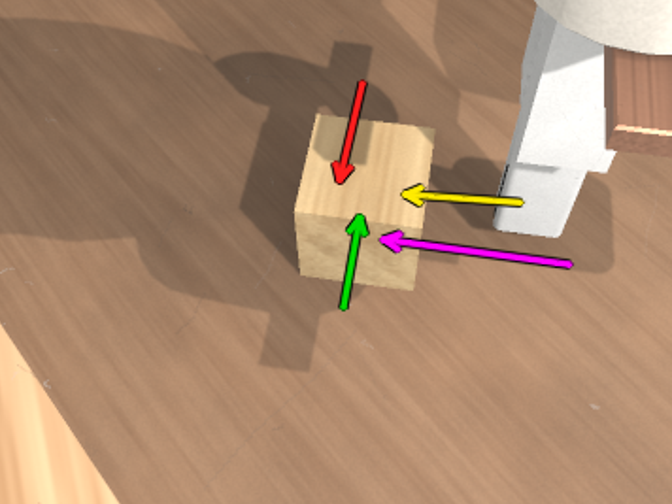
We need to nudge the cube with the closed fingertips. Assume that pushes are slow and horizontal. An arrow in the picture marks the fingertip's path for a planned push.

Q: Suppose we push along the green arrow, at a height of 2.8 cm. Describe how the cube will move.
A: It slides along with almost no turn.
